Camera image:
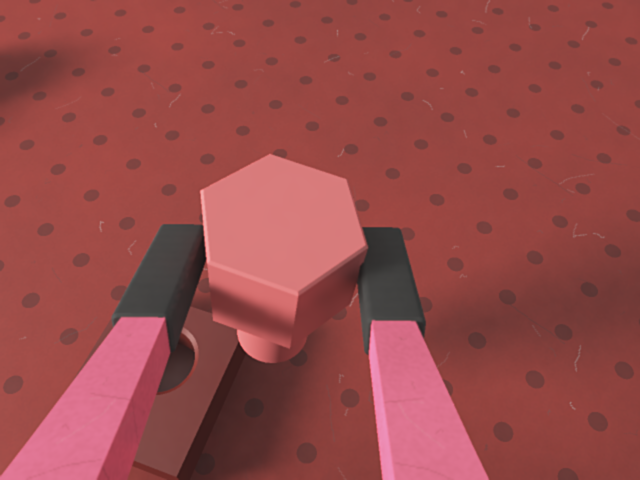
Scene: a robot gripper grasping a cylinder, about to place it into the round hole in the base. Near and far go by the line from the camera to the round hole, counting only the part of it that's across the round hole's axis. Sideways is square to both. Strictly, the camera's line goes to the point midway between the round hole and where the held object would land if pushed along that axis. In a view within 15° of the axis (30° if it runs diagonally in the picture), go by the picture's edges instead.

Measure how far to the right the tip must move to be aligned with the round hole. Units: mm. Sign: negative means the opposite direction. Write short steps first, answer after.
Tip at (272, 332), round hole at (160, 357)
Gap along the axis ≈ 9.8 mm
Pushed straight in, it lands at (274, 348)
Its miss has a component of 111.0 px to the right
Scale that way ≈ 3.96 px/mm
Offset = 111.0 / 3.96 = 28.0 mm
So: -28.0
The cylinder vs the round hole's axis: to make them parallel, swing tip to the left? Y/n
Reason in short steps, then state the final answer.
Tip at (272, 332)
30 mm back along its center line: (278, 266)
If it were straight, that would be at (264, 270)
The difference has a component of 14.6 px to the right
At about 4.91 px/mm, that's 14.6 / 4.91 = 3.0 mm
Its top leans asin(3.0 / 30) = 6° that way, so its tip points to the left
So: no
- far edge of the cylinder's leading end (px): (262, 309)
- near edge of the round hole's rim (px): (169, 387)
